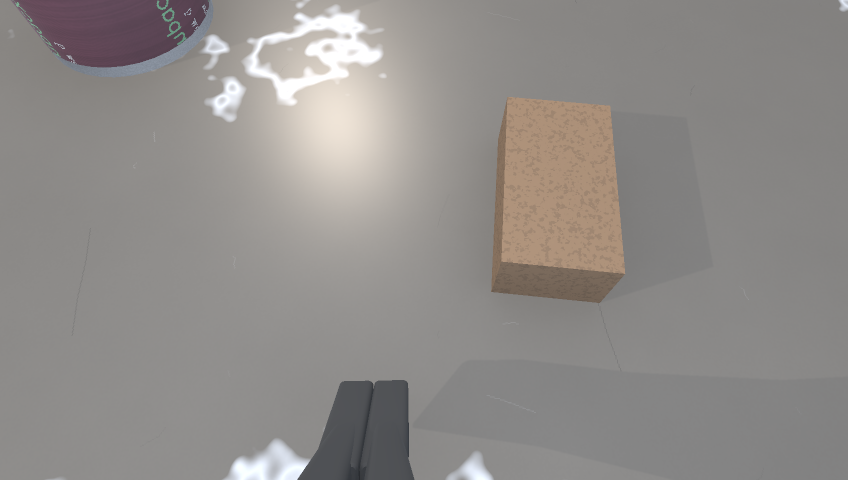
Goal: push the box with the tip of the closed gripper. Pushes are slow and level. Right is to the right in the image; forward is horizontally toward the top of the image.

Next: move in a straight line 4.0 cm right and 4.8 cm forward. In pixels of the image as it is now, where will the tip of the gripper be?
(520, 242)

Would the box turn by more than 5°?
No.

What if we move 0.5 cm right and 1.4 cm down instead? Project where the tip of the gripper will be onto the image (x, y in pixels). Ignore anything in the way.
(398, 420)

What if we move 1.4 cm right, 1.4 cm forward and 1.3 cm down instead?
(430, 368)

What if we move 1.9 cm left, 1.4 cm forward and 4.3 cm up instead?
(258, 290)

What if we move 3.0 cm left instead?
(250, 411)

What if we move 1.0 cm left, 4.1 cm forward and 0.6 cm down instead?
(347, 270)
